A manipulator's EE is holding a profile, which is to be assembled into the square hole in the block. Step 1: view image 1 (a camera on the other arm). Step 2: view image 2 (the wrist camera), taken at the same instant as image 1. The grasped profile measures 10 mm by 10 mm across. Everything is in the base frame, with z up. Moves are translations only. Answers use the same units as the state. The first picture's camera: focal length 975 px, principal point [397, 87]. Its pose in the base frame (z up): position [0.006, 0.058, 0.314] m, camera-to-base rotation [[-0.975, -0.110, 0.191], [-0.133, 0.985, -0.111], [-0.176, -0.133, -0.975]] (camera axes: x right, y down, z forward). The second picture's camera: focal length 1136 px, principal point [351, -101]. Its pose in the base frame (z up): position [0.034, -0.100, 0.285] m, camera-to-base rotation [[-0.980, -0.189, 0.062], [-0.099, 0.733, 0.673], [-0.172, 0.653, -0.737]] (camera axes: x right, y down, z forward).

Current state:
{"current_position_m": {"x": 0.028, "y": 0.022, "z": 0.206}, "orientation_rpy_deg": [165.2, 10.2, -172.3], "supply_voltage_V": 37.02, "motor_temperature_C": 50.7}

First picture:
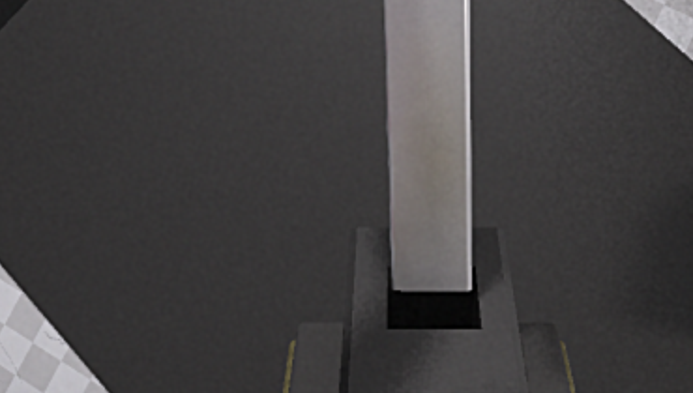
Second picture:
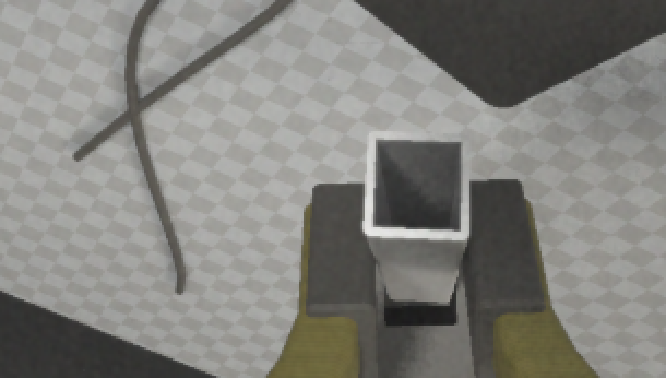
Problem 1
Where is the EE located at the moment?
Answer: {"x": 0.028, "y": 0.022, "z": 0.206}
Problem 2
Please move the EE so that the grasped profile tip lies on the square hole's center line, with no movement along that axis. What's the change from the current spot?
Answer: {"x": -0.001, "y": 0.002, "z": 0.002}
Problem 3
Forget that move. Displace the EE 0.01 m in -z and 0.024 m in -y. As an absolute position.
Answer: {"x": 0.028, "y": -0.002, "z": 0.196}
